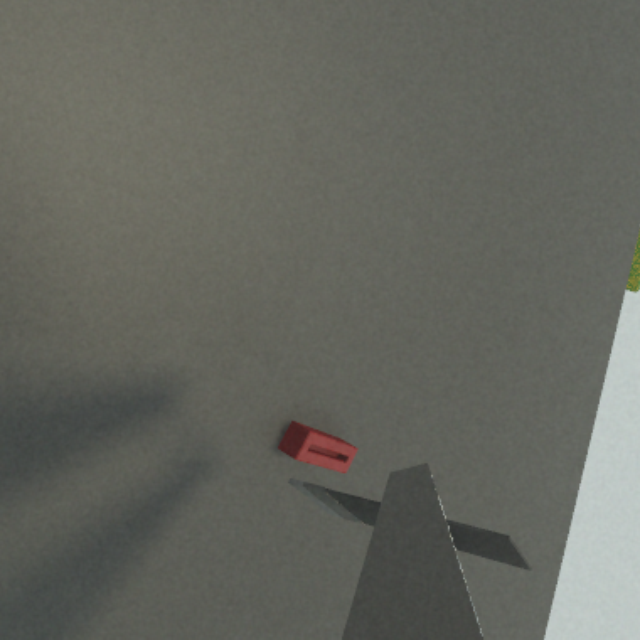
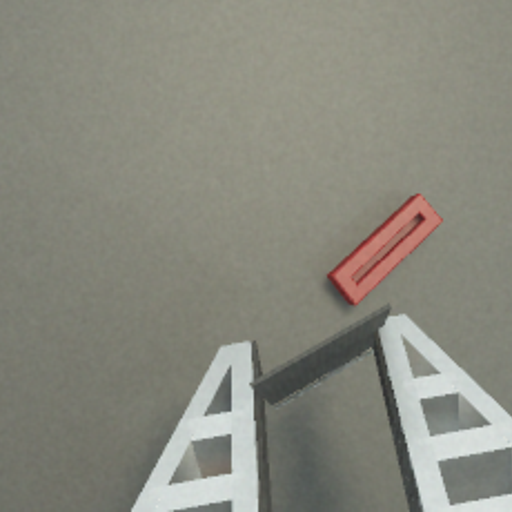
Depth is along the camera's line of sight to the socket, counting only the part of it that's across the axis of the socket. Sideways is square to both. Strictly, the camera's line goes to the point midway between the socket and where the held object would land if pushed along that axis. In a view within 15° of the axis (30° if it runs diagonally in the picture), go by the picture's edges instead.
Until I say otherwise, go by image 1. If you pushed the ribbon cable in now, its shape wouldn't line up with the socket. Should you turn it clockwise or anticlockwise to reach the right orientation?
Turn it anticlockwise.
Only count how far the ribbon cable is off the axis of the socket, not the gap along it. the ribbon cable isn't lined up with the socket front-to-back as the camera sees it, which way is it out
forward, toward the camera
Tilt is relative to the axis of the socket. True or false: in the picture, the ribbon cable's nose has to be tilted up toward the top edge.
True
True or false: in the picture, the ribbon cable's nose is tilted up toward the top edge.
False
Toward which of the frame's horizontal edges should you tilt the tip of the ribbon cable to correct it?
Toward the top edge
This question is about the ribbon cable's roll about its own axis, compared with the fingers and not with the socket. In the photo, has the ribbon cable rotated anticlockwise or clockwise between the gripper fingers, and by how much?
It has rotated 18° anticlockwise between the fingers.
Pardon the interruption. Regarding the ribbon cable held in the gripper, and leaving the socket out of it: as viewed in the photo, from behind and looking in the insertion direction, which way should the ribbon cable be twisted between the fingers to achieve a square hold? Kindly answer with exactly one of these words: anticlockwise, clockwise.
clockwise
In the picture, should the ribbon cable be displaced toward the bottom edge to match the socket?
No
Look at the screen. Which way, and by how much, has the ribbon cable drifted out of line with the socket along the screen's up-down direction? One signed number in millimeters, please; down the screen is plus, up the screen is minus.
+11.4 mm
